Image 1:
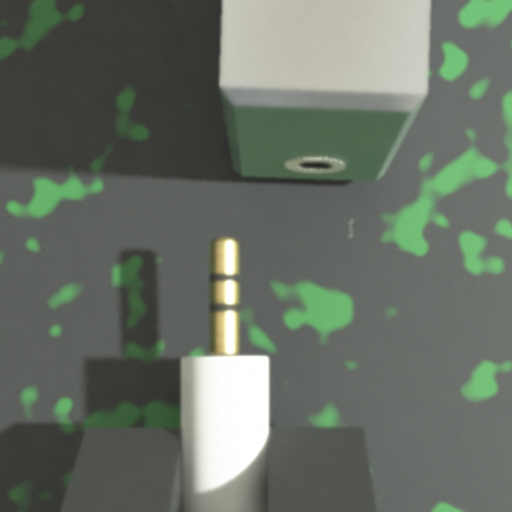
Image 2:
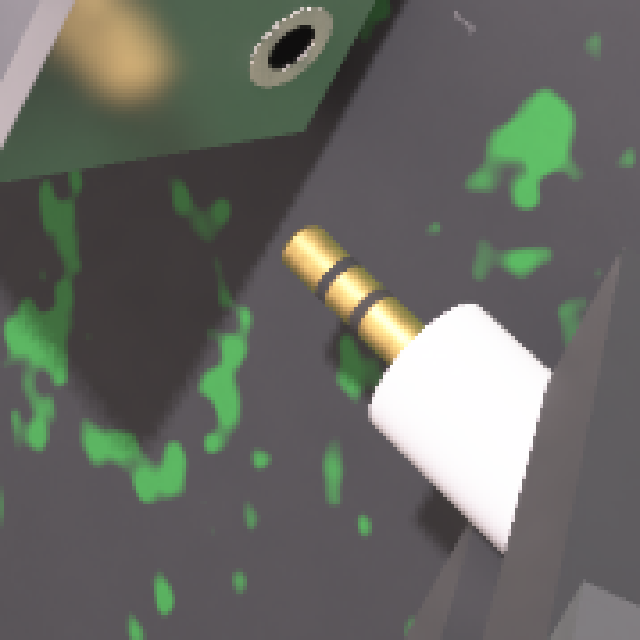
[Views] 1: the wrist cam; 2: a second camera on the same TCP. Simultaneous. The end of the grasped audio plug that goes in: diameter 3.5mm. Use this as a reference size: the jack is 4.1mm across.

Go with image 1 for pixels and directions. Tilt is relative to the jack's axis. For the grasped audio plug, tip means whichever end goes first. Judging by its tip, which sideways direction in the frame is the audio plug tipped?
Left
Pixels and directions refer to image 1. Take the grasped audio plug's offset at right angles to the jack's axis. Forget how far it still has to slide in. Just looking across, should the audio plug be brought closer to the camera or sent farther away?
farther away
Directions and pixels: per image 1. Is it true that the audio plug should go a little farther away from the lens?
Yes
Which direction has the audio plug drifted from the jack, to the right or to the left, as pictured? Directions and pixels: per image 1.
It has drifted to the left.
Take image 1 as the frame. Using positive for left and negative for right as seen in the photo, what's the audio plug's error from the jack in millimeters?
+10.5 mm
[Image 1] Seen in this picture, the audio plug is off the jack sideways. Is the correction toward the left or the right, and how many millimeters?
Toward the right, 10.5 mm
